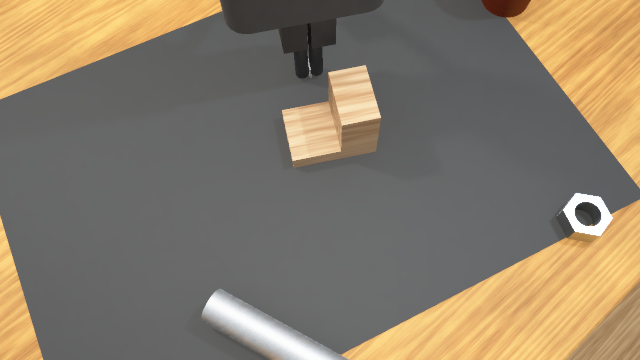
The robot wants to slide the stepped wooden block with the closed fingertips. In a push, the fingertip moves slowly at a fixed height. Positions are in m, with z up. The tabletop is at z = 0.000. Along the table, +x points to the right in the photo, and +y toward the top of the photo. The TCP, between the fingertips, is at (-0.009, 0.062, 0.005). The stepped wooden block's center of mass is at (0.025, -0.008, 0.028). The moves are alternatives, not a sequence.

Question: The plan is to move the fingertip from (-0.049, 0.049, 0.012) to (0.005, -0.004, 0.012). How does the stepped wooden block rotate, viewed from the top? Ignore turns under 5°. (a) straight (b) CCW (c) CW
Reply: b

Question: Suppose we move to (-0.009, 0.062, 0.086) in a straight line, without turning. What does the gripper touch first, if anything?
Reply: Nothing

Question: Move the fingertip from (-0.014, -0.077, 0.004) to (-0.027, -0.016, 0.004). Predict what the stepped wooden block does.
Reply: It slides, and turns clockwise by about 35° (seen from above).

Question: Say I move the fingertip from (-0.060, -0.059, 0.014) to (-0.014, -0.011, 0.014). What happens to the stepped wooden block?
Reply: It slides, and turns clockwise by about 15° (seen from above).

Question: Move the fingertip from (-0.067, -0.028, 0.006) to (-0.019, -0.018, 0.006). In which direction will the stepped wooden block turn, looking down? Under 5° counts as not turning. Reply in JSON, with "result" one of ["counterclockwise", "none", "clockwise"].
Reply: {"result": "none"}

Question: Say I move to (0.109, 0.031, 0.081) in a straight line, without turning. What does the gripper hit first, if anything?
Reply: Nothing
